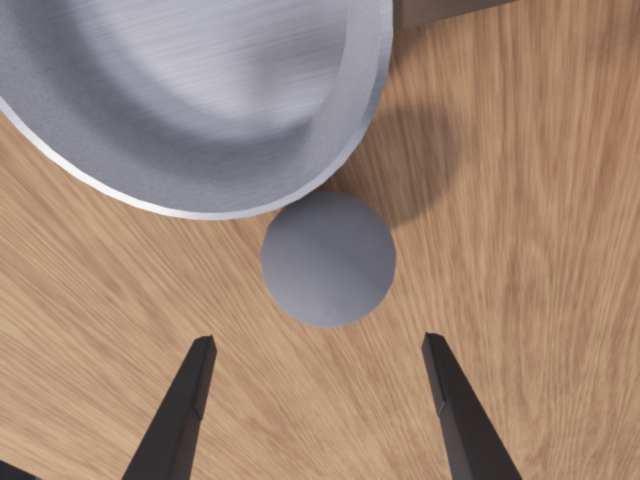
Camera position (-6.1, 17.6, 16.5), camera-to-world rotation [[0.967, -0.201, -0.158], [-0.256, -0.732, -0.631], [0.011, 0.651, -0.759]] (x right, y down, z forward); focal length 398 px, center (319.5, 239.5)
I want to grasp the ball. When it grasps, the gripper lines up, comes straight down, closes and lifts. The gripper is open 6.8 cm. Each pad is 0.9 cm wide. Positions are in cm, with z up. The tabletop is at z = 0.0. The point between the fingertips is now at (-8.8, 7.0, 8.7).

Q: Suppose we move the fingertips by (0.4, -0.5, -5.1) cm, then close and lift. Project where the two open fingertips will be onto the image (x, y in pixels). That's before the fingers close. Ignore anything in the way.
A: (250, 246) and (408, 244)

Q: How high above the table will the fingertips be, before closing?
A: 3.6 cm

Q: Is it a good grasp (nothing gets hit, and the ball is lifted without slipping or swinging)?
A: Yes.

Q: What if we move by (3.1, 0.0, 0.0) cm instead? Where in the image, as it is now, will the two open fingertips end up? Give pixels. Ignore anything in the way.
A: (305, 327) and (520, 324)

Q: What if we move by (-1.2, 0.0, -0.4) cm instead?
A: (184, 337) and (384, 335)

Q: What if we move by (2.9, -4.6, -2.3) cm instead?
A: (331, 347) and (489, 345)

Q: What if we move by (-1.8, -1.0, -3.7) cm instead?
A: (202, 288) and (363, 286)

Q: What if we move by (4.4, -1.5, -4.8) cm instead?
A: (346, 249) and (506, 247)

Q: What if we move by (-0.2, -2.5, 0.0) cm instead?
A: (238, 382) and (423, 380)

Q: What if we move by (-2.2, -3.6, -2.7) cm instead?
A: (215, 345) and (368, 343)
